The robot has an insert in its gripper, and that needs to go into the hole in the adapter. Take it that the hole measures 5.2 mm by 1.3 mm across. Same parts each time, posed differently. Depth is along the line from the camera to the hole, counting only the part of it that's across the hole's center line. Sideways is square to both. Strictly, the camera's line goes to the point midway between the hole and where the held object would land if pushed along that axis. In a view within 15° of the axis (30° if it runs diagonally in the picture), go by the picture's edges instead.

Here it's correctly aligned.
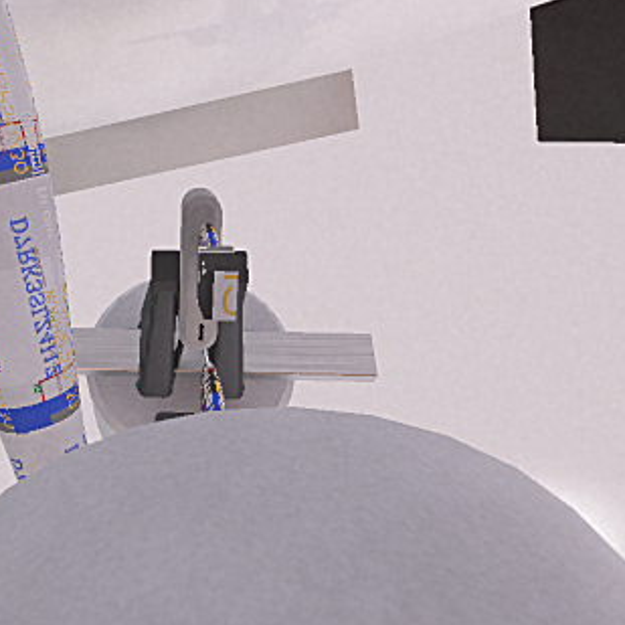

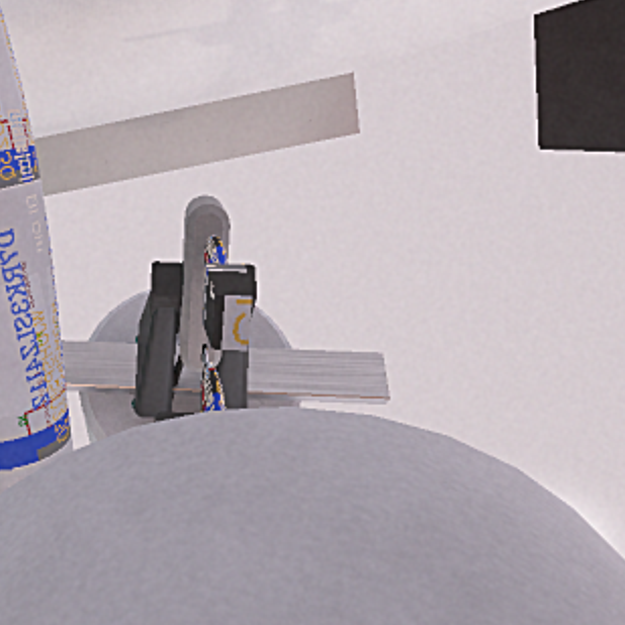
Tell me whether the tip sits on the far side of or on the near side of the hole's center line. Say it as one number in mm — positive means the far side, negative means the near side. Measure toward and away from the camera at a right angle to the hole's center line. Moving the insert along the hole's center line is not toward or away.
-0.1
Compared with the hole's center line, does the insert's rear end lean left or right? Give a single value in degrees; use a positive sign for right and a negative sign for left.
-0.1

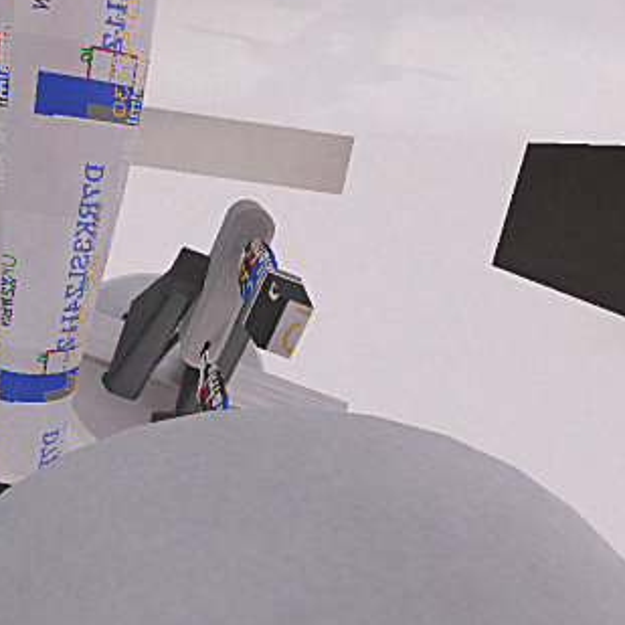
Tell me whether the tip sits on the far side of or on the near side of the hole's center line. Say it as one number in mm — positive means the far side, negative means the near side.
0.8
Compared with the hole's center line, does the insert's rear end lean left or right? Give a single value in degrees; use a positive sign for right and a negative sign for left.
0.6

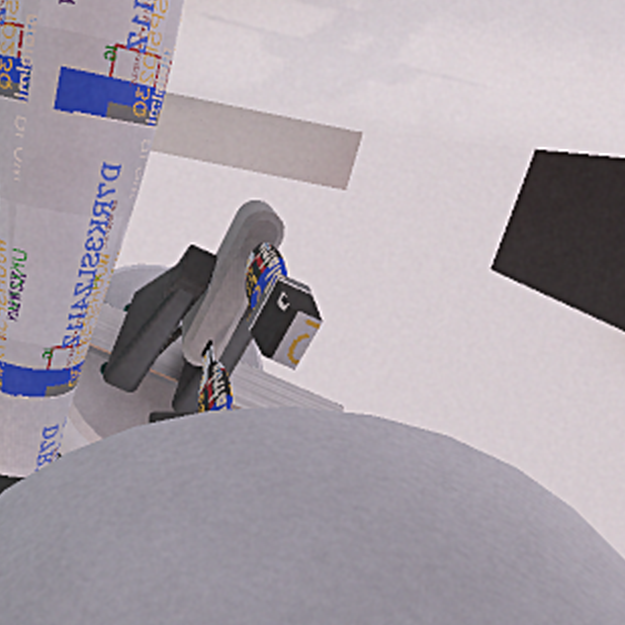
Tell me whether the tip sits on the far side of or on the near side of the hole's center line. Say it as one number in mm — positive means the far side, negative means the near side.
-0.1
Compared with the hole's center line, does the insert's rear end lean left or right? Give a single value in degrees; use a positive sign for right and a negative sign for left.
0.0

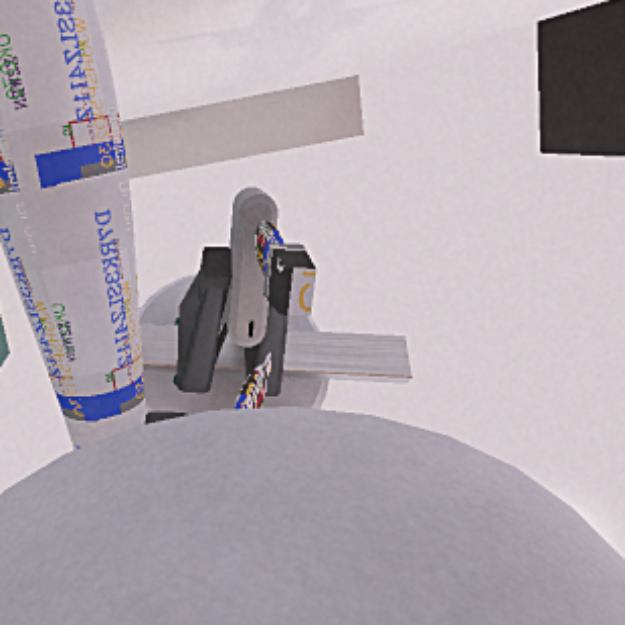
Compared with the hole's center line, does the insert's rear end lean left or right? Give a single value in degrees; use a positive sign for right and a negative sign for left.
-16.0

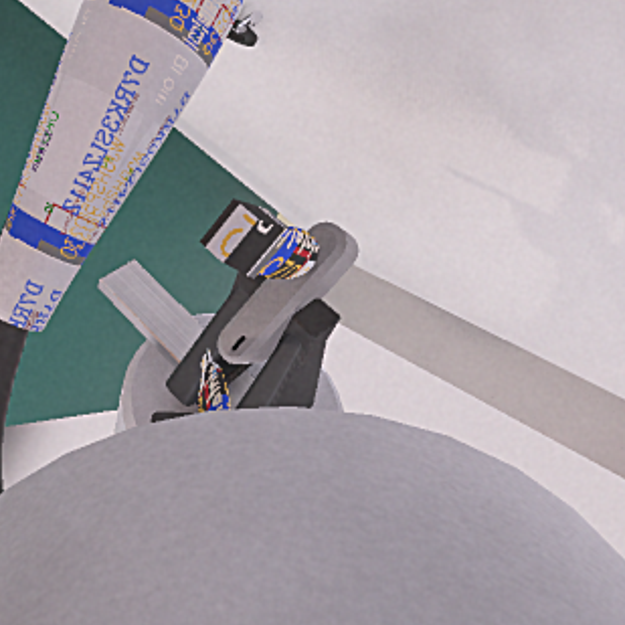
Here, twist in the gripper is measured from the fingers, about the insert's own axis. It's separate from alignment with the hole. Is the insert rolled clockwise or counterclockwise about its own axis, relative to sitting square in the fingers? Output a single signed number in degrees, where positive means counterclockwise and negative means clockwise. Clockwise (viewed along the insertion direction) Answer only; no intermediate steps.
-16.0
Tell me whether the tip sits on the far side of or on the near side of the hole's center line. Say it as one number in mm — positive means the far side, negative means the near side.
6.4
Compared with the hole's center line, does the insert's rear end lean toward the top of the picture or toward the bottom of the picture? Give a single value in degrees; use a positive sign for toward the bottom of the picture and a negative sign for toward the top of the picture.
21.7
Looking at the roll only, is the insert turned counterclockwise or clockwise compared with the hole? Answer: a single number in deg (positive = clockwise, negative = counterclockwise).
-20.5

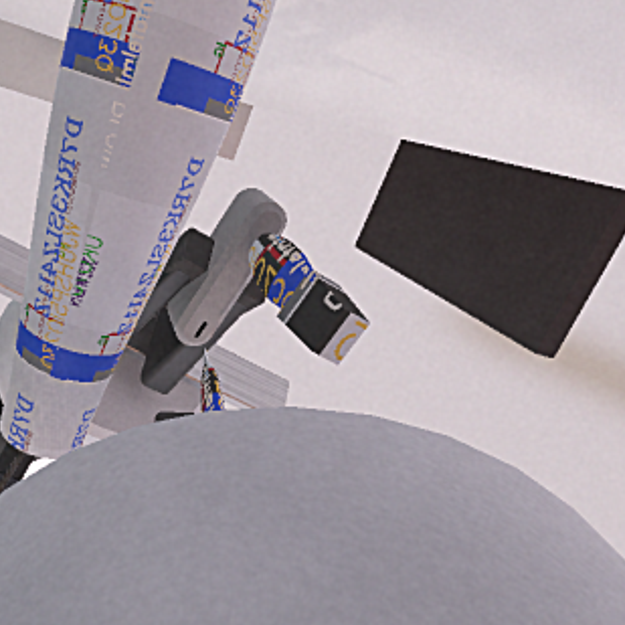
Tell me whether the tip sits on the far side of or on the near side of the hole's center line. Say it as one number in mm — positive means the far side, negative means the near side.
2.1
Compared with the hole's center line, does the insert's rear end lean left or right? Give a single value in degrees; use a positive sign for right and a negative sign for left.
-5.6

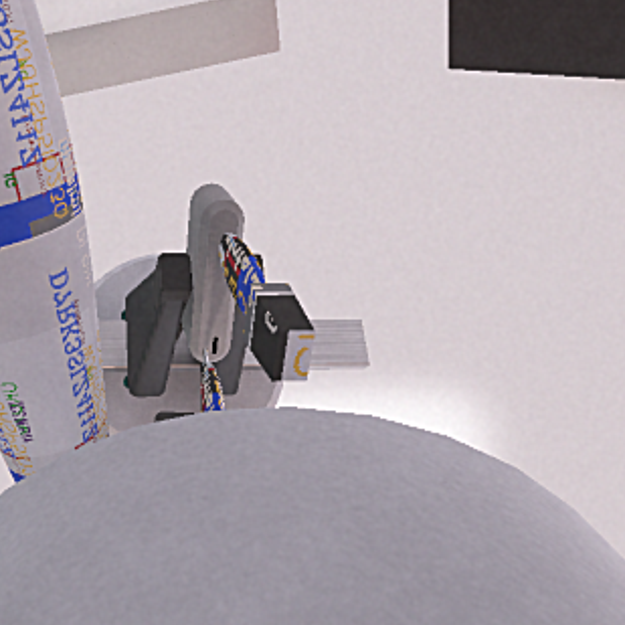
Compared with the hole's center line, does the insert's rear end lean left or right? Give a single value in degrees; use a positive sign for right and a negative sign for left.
-4.3
